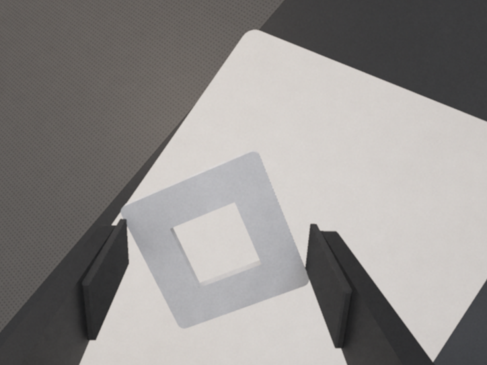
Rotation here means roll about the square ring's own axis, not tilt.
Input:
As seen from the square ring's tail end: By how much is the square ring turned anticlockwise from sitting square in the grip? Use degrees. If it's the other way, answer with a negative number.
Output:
25
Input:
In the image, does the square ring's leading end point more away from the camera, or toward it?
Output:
away
